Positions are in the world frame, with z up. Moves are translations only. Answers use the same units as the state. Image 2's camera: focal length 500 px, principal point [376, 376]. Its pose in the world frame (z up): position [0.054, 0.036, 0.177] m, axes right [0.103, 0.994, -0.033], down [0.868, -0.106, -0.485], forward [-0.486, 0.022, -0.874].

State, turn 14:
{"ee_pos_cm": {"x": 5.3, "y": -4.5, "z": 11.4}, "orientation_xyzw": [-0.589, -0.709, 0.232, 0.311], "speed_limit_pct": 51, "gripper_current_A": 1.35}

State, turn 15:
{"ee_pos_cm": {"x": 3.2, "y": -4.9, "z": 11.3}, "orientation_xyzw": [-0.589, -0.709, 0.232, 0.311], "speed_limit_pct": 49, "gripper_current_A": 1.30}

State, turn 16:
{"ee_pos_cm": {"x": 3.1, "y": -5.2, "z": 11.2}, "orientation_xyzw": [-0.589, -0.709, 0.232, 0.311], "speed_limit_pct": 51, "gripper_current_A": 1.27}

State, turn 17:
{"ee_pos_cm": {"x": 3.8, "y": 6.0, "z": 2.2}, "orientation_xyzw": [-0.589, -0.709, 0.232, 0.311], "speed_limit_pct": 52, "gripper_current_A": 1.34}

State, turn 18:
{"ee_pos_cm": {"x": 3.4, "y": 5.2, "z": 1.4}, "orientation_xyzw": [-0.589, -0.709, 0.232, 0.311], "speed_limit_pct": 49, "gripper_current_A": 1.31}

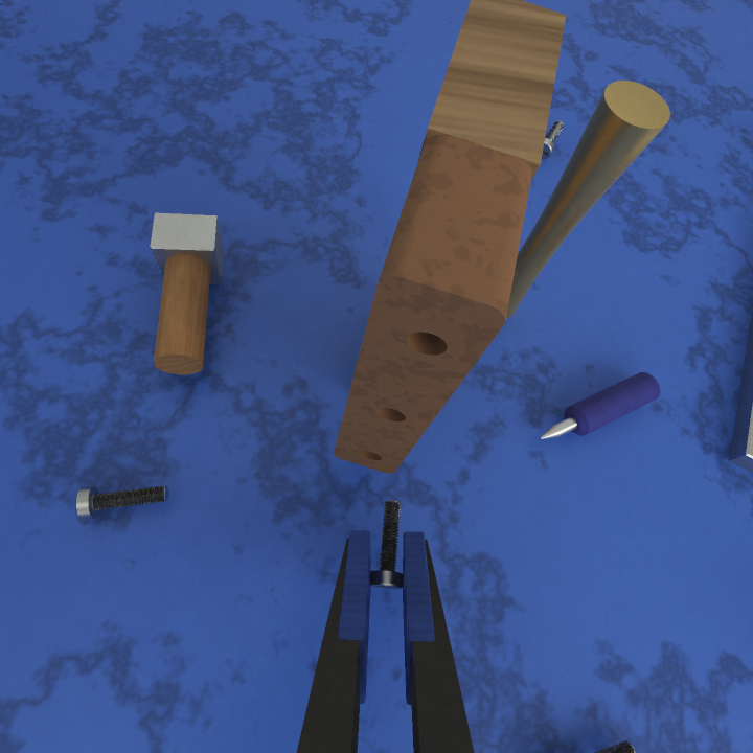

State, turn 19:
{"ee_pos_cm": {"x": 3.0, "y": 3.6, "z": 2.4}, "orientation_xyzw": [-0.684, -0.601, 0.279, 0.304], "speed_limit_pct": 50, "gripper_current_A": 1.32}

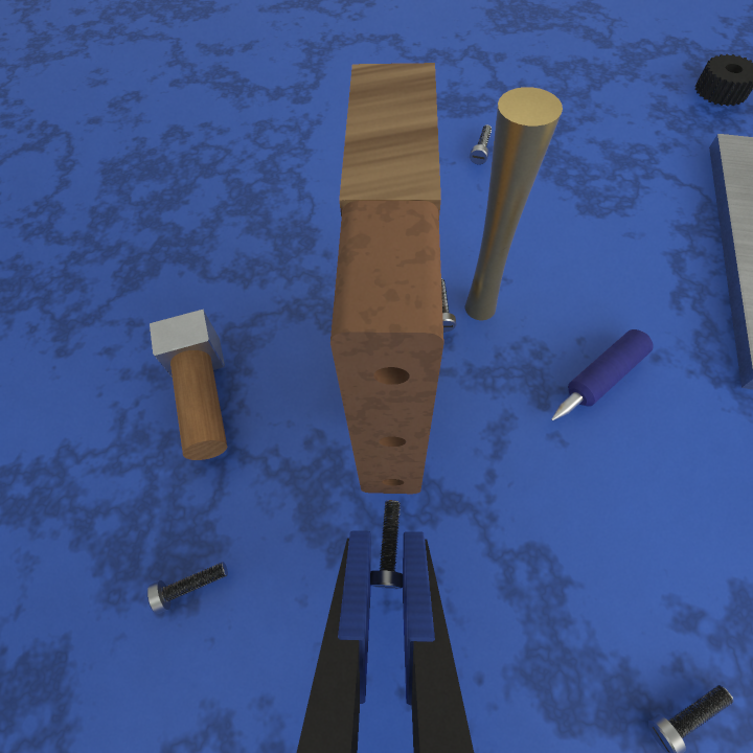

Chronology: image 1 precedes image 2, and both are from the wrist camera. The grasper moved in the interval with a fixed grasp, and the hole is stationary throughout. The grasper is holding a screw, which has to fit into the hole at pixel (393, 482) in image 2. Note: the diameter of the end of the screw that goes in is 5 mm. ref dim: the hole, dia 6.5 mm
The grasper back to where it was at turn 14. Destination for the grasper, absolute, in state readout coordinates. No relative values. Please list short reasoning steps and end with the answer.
Now at {"x": 3.0, "y": 3.6, "z": 2.4}
Move by {"x": 2.3, "y": -8.1, "z": 9.0}
x: 3.0 + 2.3 = 5.3
y: 3.6 - 8.1 = -4.5
z: 2.4 + 9.0 = 11.4
Answer: {"x": 5.3, "y": -4.5, "z": 11.4}
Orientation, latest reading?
[-0.684, -0.601, 0.279, 0.304]
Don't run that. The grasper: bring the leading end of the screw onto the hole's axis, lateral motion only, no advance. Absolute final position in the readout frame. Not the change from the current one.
{"x": 3.0, "y": 3.6, "z": 3.2}
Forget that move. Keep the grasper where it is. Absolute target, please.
{"x": 3.0, "y": 3.6, "z": 2.4}
